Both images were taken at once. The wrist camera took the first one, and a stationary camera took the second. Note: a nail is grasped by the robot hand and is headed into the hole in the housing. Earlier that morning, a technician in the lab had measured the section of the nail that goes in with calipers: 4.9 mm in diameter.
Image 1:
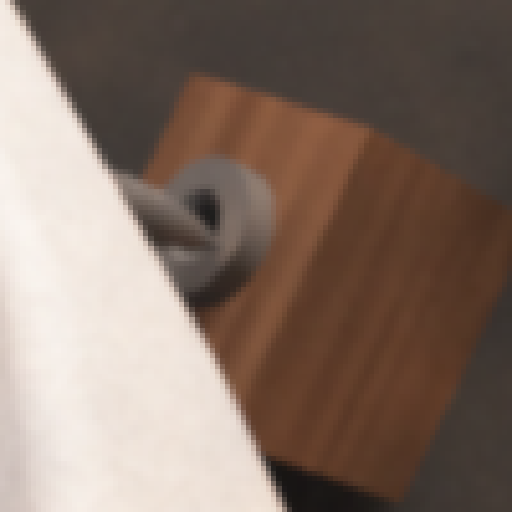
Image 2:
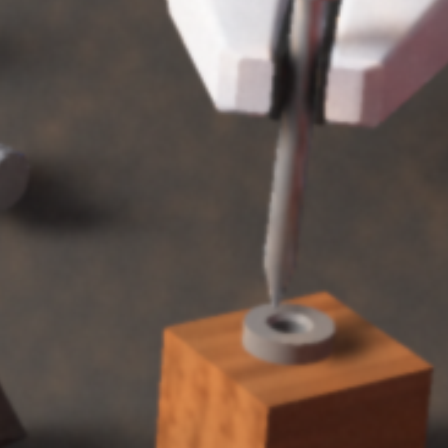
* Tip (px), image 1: (220, 247)
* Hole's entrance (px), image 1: (193, 225)
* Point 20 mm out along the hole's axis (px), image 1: (28, 145)
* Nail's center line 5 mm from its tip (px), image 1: (179, 230)
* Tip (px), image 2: (275, 307)
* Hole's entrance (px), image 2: (289, 323)
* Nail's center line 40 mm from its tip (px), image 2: (303, 67)
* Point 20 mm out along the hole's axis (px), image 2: (299, 204)
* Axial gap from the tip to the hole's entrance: 0 mm
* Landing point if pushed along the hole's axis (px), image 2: (274, 308)
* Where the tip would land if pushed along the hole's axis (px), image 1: (221, 247)

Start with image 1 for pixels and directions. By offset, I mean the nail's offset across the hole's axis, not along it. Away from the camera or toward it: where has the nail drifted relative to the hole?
Toward it
